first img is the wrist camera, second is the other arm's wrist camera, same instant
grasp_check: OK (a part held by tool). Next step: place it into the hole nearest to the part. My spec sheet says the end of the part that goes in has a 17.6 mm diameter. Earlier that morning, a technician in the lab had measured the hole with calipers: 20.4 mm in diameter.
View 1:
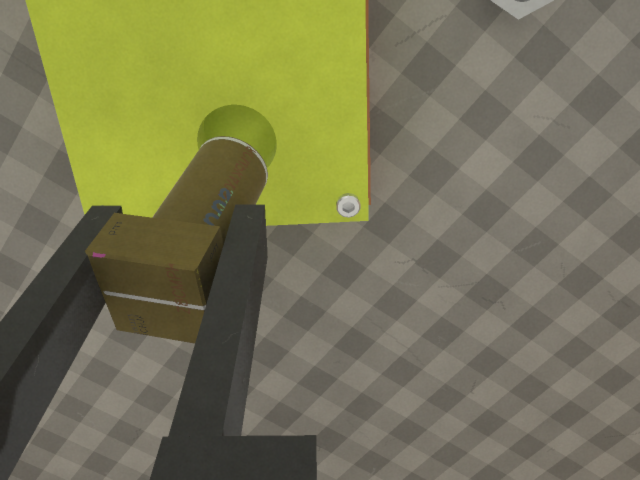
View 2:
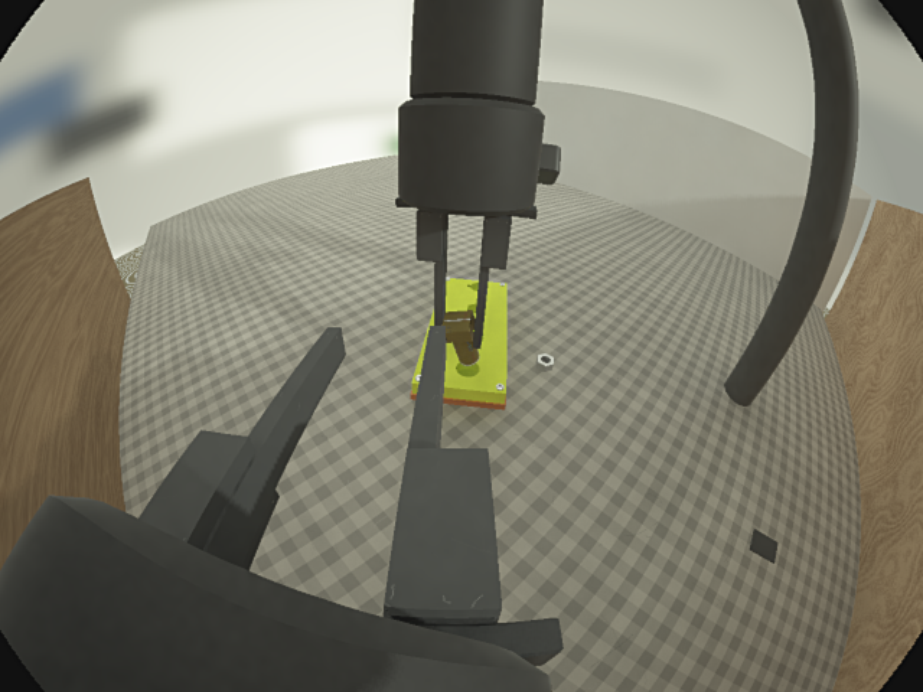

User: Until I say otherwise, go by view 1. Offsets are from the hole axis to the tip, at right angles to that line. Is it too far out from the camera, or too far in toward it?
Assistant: Too far out from the camera, 0.7 mm.
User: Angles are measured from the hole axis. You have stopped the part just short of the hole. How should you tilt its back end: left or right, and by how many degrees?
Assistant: Right, 9°
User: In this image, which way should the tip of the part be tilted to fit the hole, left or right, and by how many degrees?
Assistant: Left, 9 degrees
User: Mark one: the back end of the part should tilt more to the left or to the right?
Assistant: right
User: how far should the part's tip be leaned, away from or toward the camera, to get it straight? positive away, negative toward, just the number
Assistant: +16°
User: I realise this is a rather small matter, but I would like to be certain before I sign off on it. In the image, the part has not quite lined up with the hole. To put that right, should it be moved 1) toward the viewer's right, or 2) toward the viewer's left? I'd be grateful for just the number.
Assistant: 2
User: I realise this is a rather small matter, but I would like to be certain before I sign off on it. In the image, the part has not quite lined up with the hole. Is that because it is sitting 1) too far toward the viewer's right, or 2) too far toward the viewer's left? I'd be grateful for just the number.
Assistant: 1
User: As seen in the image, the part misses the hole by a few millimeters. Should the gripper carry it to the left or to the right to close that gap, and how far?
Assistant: To the left, 0.7 mm
